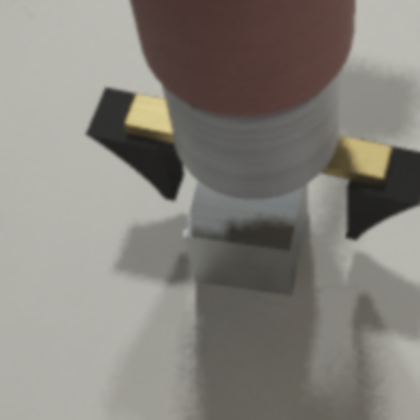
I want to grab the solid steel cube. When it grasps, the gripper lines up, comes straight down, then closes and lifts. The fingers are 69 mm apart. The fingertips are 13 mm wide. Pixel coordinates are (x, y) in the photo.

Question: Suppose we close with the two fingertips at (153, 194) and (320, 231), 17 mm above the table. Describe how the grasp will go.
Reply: It's held firmly, and lifts cleanly.
